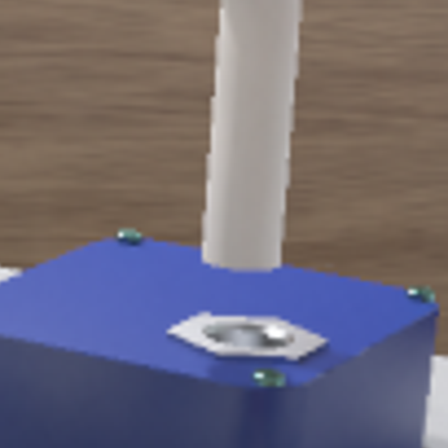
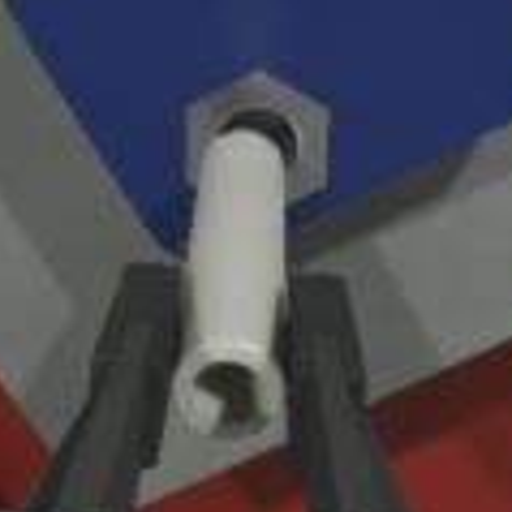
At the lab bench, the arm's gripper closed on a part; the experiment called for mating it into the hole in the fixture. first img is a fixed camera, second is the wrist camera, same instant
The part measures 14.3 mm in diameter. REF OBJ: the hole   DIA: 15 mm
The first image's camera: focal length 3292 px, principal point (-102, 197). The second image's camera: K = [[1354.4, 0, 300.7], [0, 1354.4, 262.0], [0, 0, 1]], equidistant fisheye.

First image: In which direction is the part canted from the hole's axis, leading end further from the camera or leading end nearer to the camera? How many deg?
nearer, 1 degree
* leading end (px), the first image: (240, 261)
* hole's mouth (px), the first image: (248, 335)
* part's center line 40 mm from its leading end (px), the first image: (257, 45)
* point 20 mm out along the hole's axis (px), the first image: (258, 229)
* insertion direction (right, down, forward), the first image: [-0.07, 0.97, 0.23]
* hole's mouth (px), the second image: (257, 146)
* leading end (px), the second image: (242, 169)
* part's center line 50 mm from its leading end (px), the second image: (234, 295)
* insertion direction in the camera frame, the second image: [-0.01, -0.45, 0.90]
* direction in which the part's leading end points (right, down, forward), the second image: [-0.02, -0.42, 0.91]
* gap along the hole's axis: 13.9 mm
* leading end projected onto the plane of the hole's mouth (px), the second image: (244, 140)
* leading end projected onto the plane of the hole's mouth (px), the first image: (233, 334)
